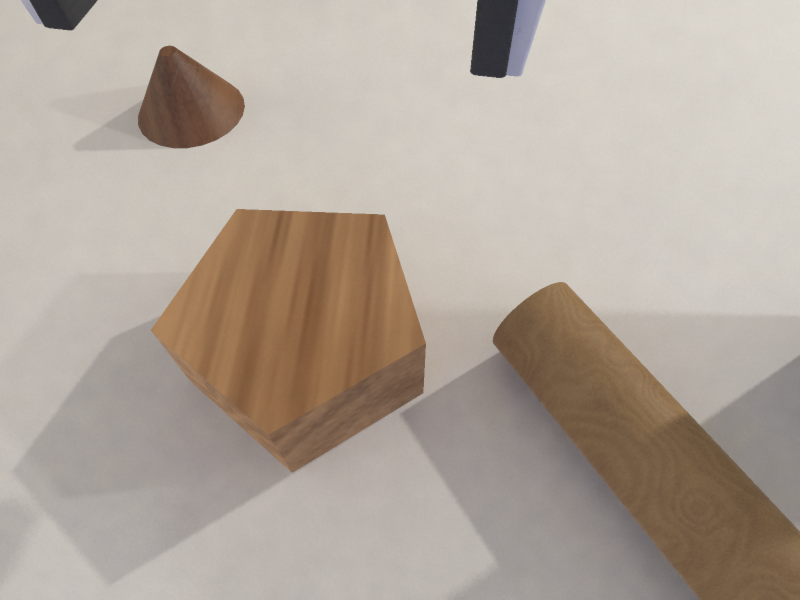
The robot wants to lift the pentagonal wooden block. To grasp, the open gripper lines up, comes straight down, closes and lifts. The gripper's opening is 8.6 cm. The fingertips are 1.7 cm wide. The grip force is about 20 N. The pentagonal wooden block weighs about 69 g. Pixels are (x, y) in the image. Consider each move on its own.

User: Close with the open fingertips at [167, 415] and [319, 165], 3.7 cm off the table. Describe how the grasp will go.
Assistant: The fingers miss it, and close on air.

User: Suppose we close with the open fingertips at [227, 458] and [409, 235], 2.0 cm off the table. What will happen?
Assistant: It's held firmly, and lifts cleanly.

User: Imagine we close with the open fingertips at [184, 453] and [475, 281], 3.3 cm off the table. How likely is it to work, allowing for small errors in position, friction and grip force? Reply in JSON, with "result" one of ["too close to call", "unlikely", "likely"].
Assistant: {"result": "too close to call"}

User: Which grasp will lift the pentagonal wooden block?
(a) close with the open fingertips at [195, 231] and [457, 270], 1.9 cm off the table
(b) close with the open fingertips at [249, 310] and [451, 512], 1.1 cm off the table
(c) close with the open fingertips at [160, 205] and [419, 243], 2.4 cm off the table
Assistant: (a)

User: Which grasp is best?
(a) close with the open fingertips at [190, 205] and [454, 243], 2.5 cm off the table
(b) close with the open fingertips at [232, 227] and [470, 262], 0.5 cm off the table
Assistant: (a)

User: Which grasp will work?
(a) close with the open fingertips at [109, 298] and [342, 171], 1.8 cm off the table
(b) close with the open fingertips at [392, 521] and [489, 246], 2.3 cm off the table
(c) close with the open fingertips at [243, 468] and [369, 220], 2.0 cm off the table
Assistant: (c)

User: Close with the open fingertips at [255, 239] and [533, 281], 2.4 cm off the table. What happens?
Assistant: A finger hits the pentagonal wooden block on the way in.
